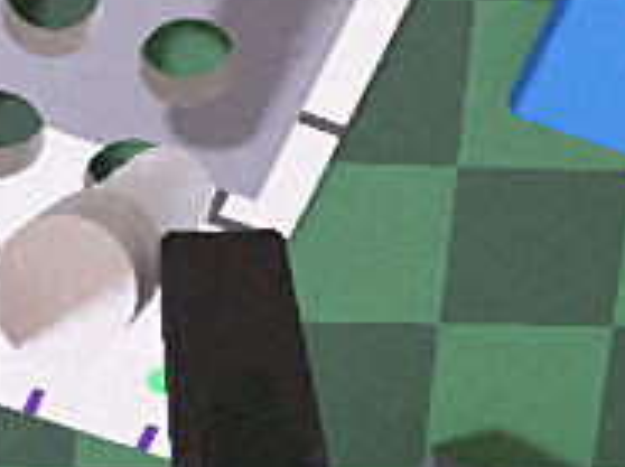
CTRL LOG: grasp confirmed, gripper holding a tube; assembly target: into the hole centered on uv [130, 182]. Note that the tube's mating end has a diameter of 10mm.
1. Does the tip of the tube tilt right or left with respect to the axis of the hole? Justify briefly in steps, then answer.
Tip at (166, 193)
30 mm back along its center line: (109, 246)
If it were straight, that would be at (170, 361)
The difference has a component of 60.5 px left
At about 11.25 px/mm, that's 60.5 / 11.25 = 5.4 mm
Its rear end leans asin(5.4 / 30) = 10° that way, so its tip points right
So: right
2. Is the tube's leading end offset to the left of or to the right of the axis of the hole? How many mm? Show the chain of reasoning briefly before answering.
Tip at (166, 193), hole at (130, 182)
Gap along the axis ≈ 11.8 mm
Pushed straight in, it lands at (164, 139)
Its miss has a component of 34.3 px right
Scale that way ≈ 9.17 px/mm
Offset = 34.3 / 9.17 = 3.7 mm
So: 3.7 mm right
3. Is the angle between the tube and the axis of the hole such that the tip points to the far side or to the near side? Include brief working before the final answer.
Tip at (166, 193)
30 mm back along its center line: (109, 246)
If it were straight, that would be at (170, 361)
The difference has a component of 101.9 px to the near side
At about 9.66 px/mm, that's 101.9 / 9.66 = 10.5 mm
Its rear end leans asin(10.5 / 30) = 20° that way, so its tip points to the far side
So: far side
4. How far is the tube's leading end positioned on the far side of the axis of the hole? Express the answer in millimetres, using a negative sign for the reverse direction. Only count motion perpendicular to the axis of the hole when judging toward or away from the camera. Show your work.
Tip at (166, 193), hole at (130, 182)
Gap along the axis ≈ 11.8 mm
Pushed straight in, it lands at (164, 139)
Its miss has a component of 42.3 px to the near side
Scale that way ≈ 8.09 px/mm
Offset = 42.3 / 8.09 = 5.2 mm
So: -5.2
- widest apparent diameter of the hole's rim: 97 px
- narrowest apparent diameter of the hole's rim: 85 px
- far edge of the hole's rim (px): (131, 225)
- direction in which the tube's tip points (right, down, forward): [0.08, 0.02, 1.00]
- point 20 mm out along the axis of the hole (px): (130, 281)
